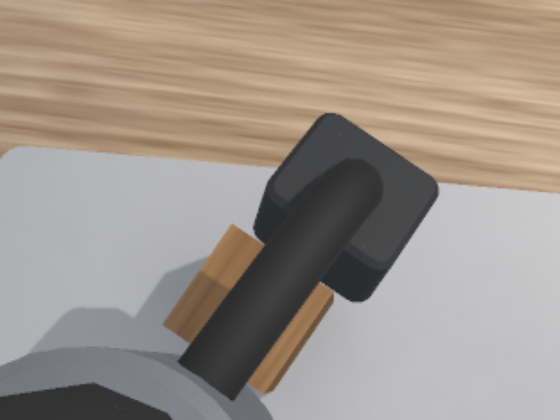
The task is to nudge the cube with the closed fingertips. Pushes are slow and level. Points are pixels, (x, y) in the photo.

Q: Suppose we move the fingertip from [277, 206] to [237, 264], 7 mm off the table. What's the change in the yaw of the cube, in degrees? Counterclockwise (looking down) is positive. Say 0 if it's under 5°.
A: 16
